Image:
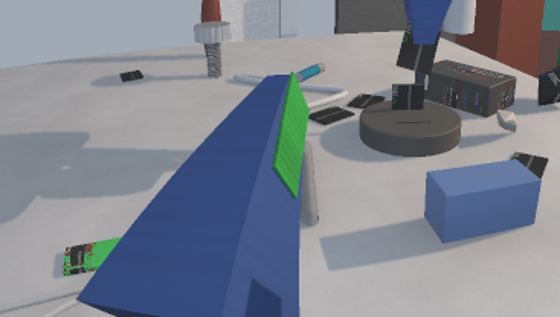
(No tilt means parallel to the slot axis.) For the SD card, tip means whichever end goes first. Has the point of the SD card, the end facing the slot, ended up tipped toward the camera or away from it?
Toward the camera
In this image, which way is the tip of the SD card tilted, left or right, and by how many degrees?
Left, 10.7 degrees
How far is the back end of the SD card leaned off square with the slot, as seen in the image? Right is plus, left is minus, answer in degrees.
10.7°
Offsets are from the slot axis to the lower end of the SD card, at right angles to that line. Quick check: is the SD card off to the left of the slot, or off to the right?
It's off to the left.
